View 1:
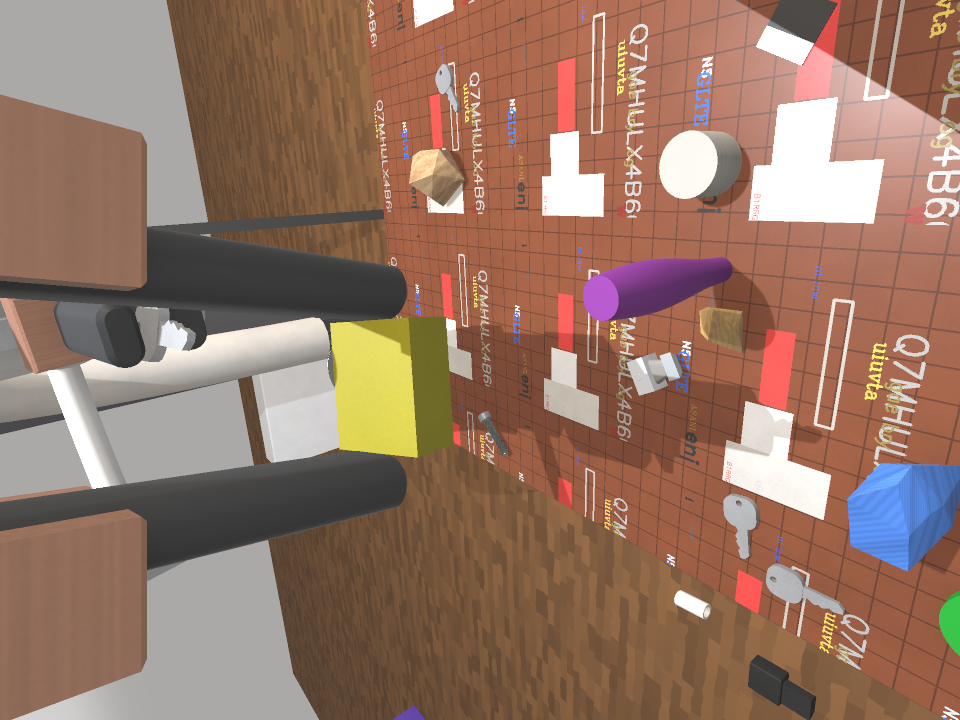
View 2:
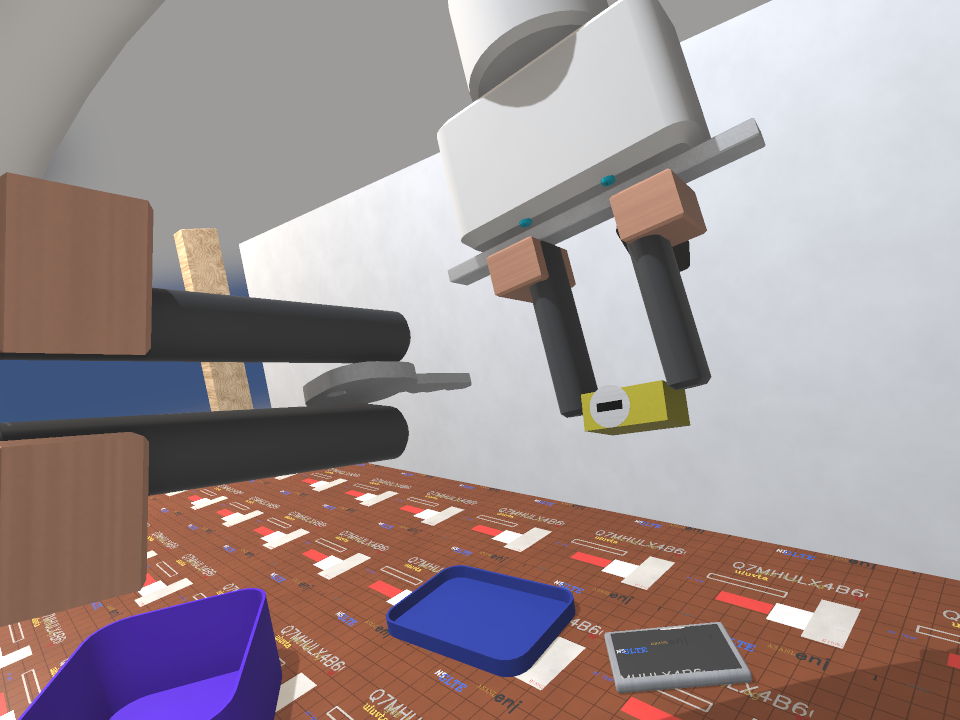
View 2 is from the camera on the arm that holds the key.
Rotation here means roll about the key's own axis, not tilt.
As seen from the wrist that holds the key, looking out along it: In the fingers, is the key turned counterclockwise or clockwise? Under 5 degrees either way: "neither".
counterclockwise
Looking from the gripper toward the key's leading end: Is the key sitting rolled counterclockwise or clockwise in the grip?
counterclockwise
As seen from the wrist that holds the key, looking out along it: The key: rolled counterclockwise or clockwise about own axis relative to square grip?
counterclockwise
